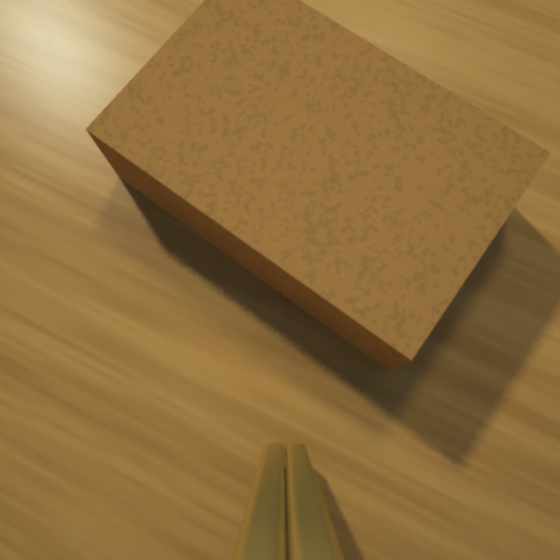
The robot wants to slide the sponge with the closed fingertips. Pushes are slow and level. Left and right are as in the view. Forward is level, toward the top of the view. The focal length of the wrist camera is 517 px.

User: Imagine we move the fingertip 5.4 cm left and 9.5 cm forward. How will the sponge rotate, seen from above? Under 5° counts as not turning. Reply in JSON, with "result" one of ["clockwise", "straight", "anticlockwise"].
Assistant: {"result": "clockwise"}

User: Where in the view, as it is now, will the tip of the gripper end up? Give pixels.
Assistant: [97, 104]

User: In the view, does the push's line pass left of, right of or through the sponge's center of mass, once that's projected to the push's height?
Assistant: Left of it
